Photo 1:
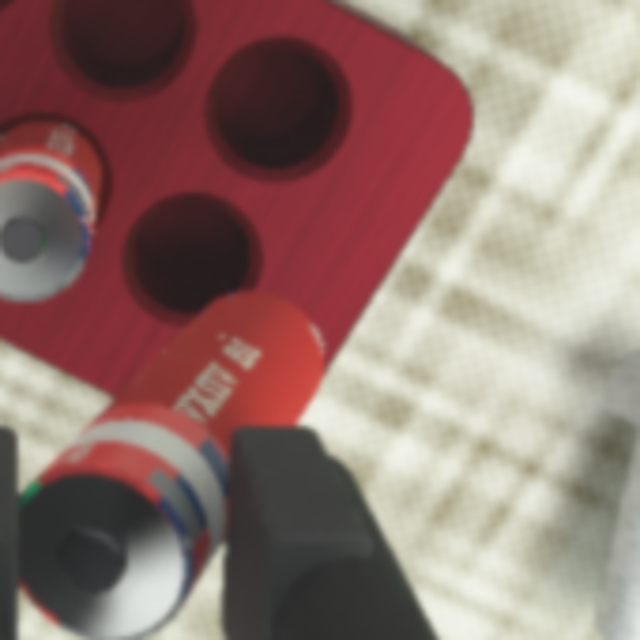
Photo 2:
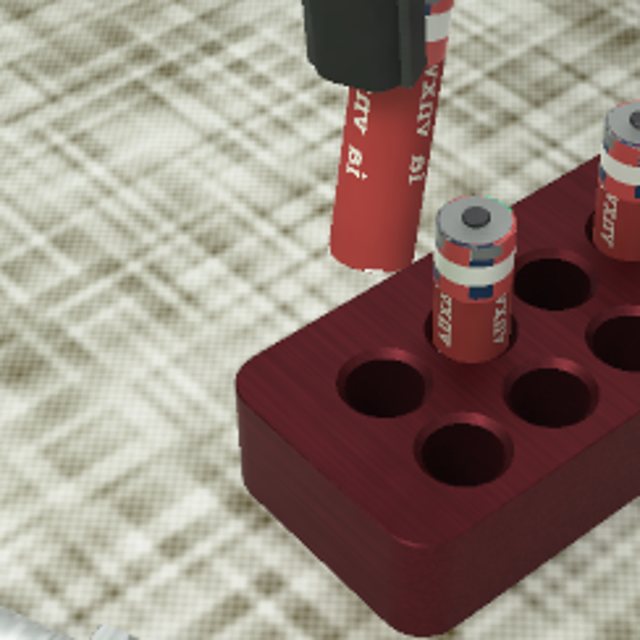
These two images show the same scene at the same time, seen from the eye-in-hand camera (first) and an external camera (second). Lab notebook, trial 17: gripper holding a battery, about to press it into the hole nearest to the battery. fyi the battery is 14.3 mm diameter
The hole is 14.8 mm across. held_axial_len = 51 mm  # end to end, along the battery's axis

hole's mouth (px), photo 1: [191, 261]
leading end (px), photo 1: [254, 358]
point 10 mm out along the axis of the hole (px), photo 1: [193, 283]
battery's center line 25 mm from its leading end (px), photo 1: [188, 440]
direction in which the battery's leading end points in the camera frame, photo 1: [0.37, -0.30, 0.88]
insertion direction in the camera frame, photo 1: [0.09, -0.35, 0.93]
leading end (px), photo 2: [370, 253]
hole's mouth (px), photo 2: [384, 382]
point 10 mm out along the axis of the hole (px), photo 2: [384, 343]
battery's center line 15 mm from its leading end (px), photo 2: [382, 172]
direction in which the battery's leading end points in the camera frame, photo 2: [-0.13, 0.87, 0.47]
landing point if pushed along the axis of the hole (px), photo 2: [371, 403]
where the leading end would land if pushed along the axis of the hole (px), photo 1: [237, 263]
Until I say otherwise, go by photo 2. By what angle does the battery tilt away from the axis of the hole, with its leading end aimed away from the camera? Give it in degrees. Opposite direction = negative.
-15
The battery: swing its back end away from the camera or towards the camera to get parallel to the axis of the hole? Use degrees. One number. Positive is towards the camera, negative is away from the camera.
15
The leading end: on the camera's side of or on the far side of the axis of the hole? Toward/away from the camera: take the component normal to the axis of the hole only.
camera's side
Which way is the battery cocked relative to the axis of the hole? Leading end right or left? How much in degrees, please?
7° left
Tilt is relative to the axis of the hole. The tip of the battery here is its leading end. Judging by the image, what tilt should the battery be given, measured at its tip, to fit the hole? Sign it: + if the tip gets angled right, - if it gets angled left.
7°
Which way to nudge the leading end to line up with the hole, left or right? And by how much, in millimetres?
2.4 mm right
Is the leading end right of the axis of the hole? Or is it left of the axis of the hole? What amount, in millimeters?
2.4 mm left
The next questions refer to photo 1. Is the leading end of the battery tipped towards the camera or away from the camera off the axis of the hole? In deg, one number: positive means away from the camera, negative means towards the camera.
4
